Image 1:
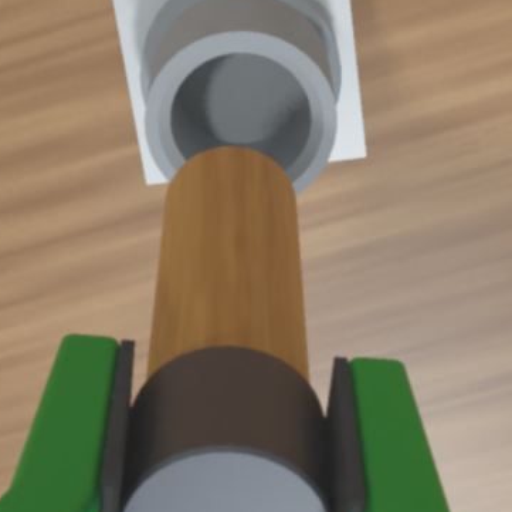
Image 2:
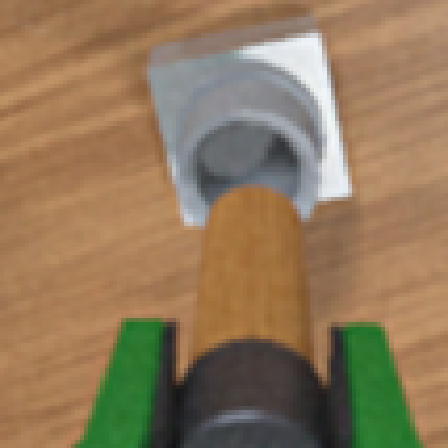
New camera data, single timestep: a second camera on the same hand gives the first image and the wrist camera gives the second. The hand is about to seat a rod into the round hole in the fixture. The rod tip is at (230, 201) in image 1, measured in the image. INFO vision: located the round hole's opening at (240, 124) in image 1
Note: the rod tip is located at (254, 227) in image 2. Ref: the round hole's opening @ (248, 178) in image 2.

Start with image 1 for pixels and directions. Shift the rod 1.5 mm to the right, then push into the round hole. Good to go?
Yes. It's already straight, so go ahead.
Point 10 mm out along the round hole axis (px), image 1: (240, 148)
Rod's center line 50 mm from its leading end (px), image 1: (227, 383)
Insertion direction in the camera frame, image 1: [0.01, -0.47, 0.88]
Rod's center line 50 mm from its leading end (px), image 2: (252, 366)
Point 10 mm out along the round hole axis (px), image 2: (247, 197)
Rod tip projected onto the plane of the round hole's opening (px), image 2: (254, 173)
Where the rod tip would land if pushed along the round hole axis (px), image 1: (231, 131)

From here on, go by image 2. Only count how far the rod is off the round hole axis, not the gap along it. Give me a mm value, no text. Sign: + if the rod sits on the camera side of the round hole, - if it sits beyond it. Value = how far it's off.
1.4
